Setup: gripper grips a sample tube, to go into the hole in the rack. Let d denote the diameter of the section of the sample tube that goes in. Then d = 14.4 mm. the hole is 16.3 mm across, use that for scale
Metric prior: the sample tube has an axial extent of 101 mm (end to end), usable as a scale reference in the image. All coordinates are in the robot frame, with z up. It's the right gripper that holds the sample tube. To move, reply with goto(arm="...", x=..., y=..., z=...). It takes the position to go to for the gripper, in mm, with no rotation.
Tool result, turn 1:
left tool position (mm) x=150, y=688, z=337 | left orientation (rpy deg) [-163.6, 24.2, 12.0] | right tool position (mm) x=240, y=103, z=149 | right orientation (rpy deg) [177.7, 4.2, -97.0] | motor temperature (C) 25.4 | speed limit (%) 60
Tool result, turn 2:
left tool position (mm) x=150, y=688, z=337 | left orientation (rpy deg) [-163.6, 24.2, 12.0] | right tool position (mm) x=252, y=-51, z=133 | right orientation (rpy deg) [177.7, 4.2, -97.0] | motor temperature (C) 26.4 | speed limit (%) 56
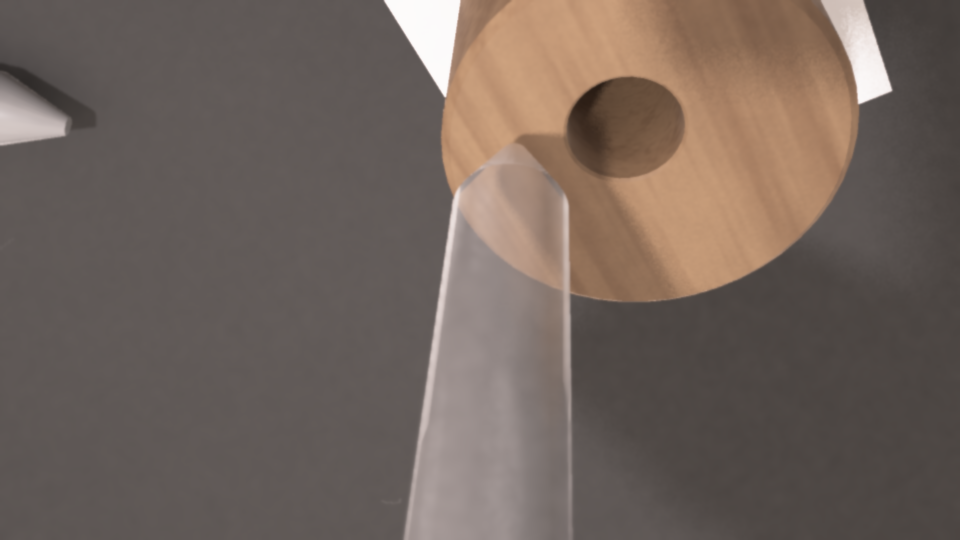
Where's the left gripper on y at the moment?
688 mm
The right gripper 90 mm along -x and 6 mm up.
goto(arm="right", x=162, y=-51, z=139)
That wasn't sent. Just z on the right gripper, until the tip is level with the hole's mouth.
goto(arm="right", x=252, y=-51, z=126)
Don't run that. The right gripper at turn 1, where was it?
x=240, y=103, z=149
